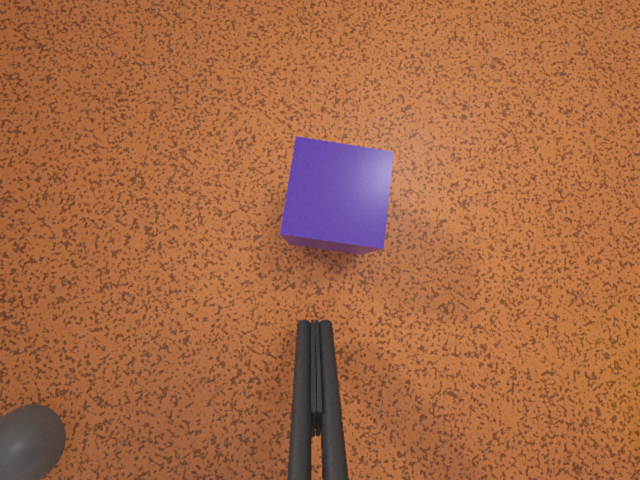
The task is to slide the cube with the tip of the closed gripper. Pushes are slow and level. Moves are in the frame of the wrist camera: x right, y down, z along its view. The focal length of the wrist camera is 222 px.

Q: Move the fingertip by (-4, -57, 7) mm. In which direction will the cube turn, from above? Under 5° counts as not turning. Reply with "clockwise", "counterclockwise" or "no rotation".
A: clockwise

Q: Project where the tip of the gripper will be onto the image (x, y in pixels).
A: (306, 204)

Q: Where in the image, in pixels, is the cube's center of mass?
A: (333, 205)
